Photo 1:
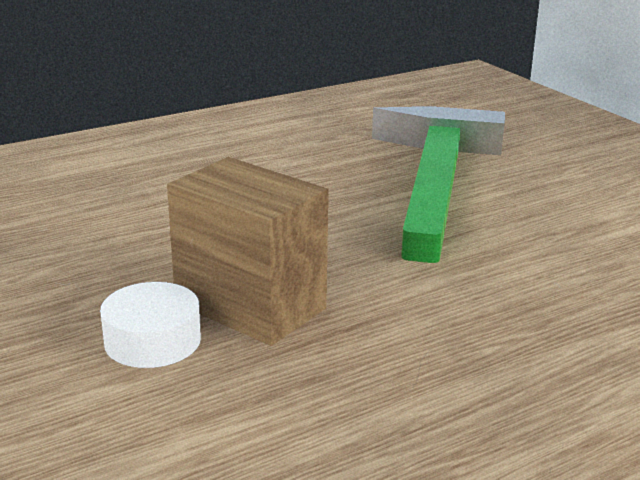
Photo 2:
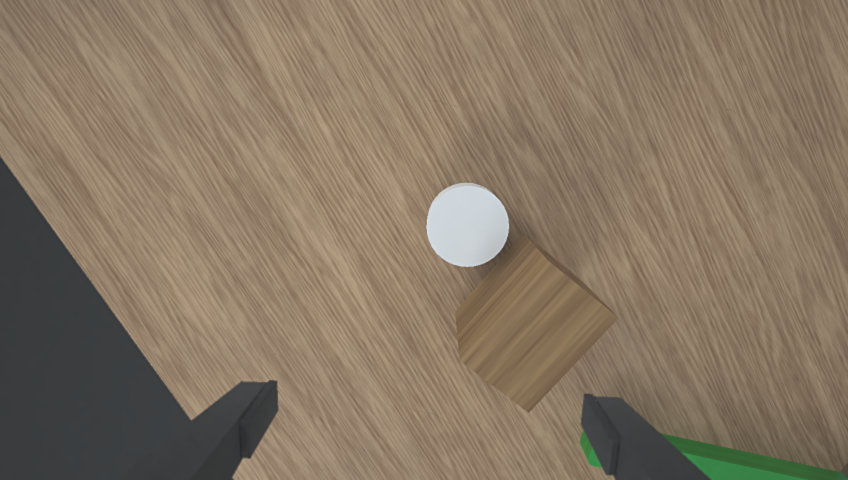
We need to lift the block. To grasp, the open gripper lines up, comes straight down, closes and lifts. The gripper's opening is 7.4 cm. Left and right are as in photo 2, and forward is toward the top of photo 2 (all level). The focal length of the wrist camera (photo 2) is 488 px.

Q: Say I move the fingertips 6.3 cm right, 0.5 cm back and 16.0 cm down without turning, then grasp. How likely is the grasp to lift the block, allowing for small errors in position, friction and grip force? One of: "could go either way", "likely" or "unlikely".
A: unlikely

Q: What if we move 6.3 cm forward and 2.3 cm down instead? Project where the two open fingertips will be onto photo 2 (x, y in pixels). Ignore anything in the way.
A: (291, 135) and (572, 143)

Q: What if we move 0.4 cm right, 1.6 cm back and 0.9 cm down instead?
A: (307, 433) and (582, 445)

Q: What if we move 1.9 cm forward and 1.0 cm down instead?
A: (286, 307) and (575, 318)
